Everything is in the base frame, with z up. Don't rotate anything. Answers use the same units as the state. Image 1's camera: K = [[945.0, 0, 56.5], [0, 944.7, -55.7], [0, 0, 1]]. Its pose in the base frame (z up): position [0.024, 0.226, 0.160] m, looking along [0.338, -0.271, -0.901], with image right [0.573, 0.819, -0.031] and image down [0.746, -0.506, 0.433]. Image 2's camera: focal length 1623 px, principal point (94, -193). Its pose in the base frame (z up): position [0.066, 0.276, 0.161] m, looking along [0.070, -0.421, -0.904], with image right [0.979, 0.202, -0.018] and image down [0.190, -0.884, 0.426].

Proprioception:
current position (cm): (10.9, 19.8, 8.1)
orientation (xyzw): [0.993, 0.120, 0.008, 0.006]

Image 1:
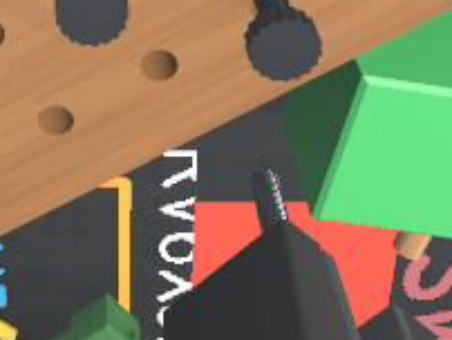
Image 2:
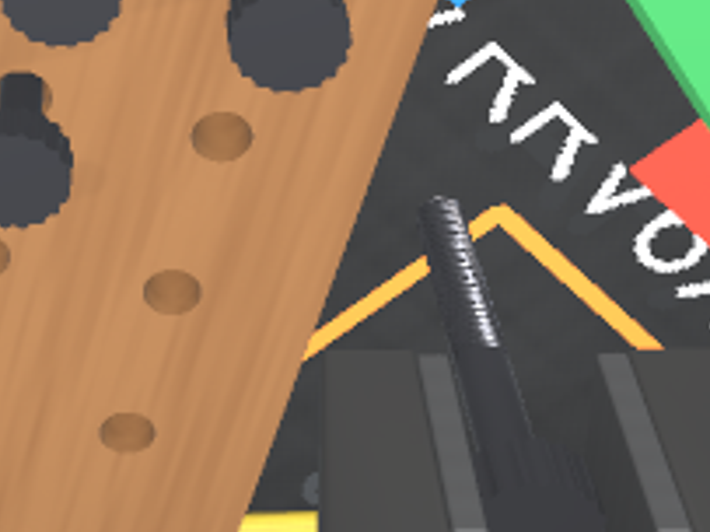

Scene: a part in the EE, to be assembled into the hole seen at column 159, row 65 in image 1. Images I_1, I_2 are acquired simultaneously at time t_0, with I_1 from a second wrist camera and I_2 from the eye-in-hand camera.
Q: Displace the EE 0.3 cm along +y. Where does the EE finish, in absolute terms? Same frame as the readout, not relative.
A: (10.9, 20.1, 8.1)
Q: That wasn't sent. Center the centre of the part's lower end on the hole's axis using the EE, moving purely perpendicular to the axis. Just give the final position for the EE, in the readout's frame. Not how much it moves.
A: (9.3, 19.2, 8.1)
